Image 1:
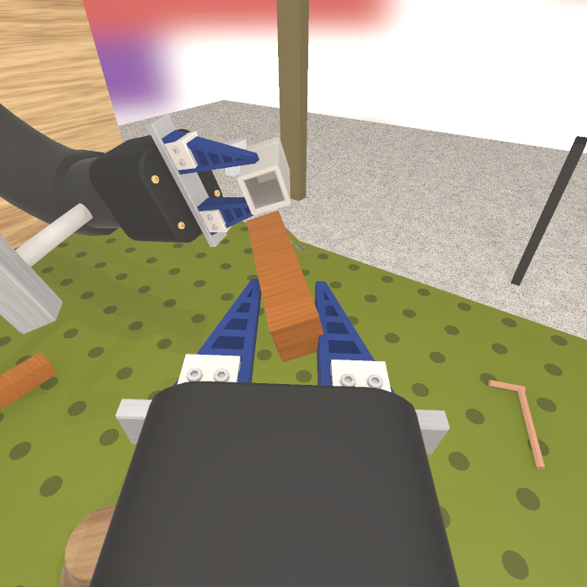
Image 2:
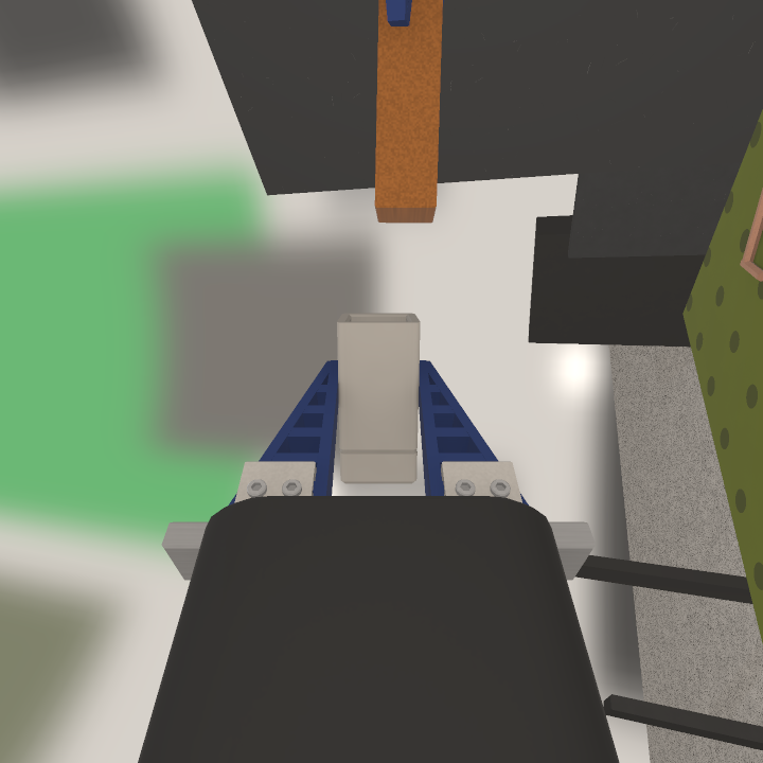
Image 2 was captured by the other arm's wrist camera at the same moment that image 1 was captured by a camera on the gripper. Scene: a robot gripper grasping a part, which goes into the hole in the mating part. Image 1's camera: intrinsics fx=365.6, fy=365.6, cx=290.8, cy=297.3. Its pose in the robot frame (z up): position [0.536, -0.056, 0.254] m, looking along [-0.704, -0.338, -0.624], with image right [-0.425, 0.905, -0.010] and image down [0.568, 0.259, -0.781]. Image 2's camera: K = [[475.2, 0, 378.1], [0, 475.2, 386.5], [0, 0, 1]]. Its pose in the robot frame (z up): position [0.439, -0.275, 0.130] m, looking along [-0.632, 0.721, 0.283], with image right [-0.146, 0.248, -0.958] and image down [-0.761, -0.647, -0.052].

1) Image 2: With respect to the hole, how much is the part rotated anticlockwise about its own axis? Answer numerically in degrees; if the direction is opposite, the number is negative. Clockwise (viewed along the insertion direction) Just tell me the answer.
-3
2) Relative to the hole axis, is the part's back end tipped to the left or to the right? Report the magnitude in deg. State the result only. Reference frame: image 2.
1° right
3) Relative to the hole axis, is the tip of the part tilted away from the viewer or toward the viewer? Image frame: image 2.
Toward
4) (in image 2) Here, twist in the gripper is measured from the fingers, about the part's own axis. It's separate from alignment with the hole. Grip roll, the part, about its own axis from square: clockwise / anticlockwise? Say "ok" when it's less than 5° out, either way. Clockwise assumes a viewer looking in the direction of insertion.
Anticlockwise
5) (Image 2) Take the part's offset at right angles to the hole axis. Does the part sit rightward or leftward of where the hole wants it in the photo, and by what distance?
Rightward, 7.9 mm
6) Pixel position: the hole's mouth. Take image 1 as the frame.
(264, 191)
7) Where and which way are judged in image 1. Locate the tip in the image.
(267, 229)
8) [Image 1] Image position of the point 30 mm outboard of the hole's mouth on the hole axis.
(262, 216)
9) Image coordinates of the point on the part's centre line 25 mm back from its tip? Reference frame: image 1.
(274, 254)
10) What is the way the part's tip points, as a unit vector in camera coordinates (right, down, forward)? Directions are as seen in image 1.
[-0.19, -0.61, 0.77]
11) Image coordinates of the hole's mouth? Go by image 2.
(378, 317)
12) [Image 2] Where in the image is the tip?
(405, 215)
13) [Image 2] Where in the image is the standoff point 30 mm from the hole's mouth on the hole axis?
(378, 215)
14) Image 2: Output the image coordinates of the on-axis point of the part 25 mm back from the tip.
(407, 126)
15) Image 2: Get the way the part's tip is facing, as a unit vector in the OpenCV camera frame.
[-0.02, 1.00, 0.09]
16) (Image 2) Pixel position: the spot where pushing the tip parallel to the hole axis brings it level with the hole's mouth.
(404, 317)
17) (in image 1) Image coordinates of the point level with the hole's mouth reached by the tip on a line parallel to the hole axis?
(269, 203)
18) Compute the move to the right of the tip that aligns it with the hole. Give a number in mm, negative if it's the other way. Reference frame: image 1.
-3.2
